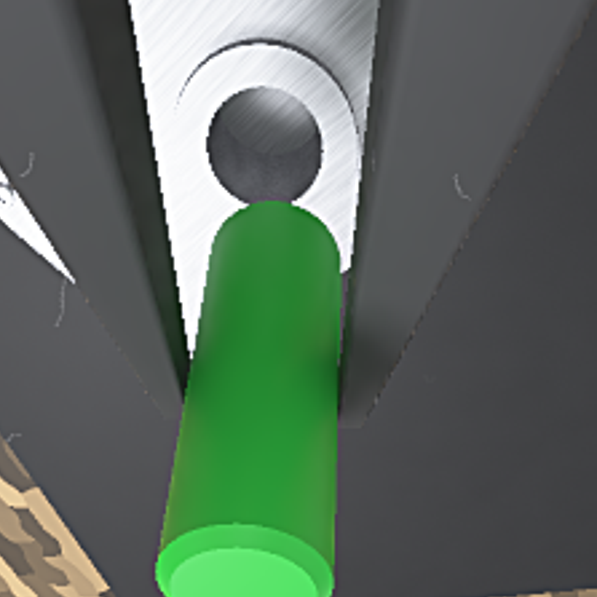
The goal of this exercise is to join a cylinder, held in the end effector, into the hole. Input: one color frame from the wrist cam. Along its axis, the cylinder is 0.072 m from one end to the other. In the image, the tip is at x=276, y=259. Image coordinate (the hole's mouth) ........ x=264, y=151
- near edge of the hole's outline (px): x=270, y=86
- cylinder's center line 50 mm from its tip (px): x=255, y=469
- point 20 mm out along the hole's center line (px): x=258, y=208
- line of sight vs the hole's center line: 27 degrees
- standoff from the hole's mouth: 35.9 mm
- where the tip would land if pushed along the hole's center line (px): x=285, y=150
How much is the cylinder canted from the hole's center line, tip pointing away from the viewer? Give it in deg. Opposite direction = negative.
0
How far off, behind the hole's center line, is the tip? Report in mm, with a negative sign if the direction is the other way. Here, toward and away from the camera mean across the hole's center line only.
-0.7
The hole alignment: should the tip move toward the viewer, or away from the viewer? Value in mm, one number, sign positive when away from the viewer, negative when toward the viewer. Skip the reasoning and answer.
0.7
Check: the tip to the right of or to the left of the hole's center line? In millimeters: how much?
right, 4.1 mm
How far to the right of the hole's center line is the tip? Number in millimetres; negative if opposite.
4.1
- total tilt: 0 degrees
